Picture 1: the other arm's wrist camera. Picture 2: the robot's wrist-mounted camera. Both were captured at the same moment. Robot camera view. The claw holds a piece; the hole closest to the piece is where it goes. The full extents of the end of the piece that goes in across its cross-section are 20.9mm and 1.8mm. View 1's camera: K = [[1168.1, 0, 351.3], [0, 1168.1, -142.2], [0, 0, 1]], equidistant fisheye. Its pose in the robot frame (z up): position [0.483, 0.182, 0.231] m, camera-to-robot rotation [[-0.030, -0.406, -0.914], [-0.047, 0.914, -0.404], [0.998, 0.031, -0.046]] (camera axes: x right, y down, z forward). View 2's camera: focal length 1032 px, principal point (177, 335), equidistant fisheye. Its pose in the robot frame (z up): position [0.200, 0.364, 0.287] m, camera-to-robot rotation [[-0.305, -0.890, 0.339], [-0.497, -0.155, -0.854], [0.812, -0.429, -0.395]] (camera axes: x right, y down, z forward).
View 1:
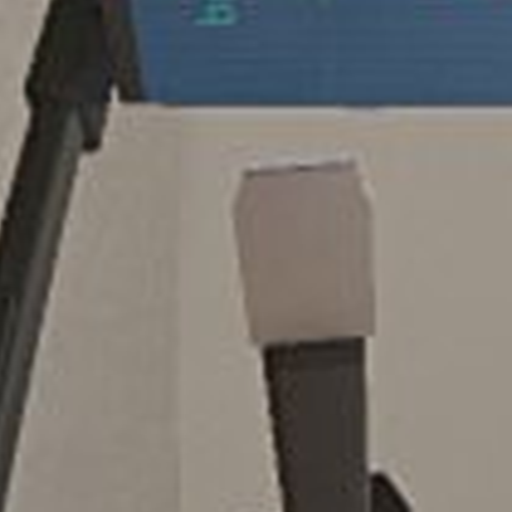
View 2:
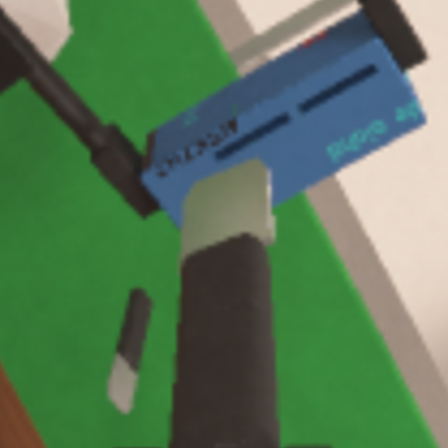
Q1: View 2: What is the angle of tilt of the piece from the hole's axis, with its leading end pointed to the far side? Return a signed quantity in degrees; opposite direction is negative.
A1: 0

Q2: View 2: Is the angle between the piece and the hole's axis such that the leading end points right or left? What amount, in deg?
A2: 0°

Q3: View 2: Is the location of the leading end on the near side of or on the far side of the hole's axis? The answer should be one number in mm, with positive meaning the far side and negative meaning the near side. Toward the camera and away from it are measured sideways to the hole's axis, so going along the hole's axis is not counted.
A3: 2

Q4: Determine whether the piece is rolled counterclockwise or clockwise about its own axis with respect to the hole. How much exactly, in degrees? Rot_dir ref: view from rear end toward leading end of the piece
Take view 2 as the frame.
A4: clockwise, 8°

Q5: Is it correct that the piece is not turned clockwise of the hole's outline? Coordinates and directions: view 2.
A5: No

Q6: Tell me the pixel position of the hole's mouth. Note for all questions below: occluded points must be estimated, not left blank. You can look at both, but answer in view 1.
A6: (340, 80)

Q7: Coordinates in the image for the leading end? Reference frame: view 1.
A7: (299, 168)

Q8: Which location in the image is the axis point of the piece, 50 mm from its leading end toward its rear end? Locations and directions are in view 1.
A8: (315, 374)

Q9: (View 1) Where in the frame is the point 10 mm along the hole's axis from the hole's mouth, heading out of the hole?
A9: (342, 134)

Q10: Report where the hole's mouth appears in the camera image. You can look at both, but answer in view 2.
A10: (251, 137)

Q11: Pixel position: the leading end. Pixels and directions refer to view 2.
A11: (226, 171)

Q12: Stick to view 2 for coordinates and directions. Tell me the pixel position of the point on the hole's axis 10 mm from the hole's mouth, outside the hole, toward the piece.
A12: (252, 154)

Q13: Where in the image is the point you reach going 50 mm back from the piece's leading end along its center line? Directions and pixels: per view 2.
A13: (225, 286)

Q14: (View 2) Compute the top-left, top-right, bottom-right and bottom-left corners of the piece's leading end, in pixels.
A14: (195, 182), (256, 157), (258, 160), (196, 185)

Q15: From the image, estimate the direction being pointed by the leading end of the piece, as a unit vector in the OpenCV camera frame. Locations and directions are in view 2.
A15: [0.04, -0.59, 0.81]

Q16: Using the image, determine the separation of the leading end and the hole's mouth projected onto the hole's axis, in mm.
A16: 15 mm

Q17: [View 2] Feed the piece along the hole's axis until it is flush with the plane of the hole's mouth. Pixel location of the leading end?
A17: (226, 144)

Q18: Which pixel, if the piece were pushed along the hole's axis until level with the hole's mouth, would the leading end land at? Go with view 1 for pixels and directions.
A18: (293, 88)
